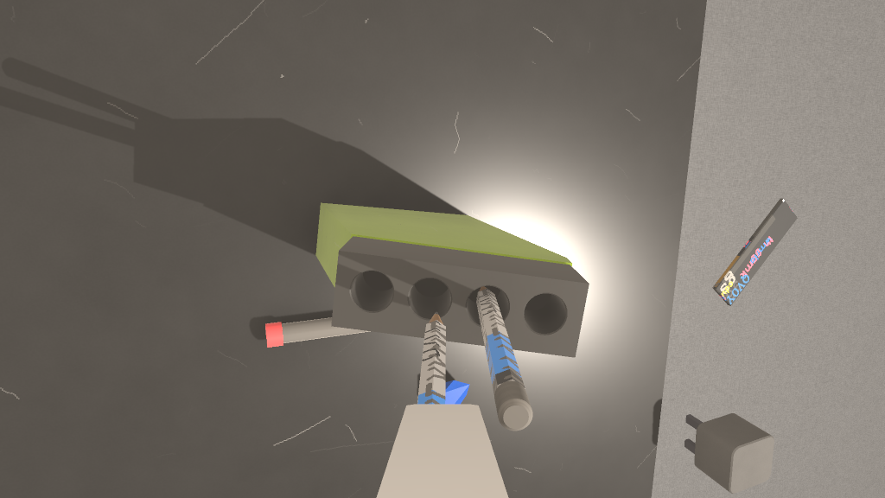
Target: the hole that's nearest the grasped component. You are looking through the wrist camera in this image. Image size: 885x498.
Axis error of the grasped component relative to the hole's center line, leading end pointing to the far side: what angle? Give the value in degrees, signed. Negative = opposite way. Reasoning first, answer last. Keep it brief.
If it were straight, the grasped component would be seen about 18° from end-on
It's seen about 20° from end-on
Its tail end leans 20 - 18 = 2° to the far side, so its leading end points to the near side
Answer: -2
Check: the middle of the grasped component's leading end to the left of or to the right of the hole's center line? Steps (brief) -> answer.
Leading end at [436, 312], hole at [429, 299]
Gap along the axis ≈ 0.2 mm
Pushed straight in, it lands at [436, 312]
Its miss has a component of 7.5 px right
Scale that way ≈ 2.87 px/mm
Offset = 7.5 / 2.87 = 2.6 mm
Answer: right
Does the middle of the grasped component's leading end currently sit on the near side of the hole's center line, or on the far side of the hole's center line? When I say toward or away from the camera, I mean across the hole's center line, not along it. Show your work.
Leading end at [436, 312], hole at [429, 299]
Gap along the axis ≈ 0.2 mm
Pushed straight in, it lands at [436, 312]
Its miss has a component of 13.0 px to the far side
Scale that way ≈ 2.76 px/mm
Offset = 13.0 / 2.76 = 4.7 mm
Answer: far side
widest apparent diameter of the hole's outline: 42 px
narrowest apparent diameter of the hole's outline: 40 px
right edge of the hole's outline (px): [450, 300]
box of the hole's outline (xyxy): [408, 278, 451, 319]
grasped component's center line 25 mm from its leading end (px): [434, 340]
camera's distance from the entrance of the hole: 19.1 cm
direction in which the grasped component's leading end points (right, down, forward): [0.01, -0.23, 0.97]
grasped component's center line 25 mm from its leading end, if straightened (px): [434, 337]
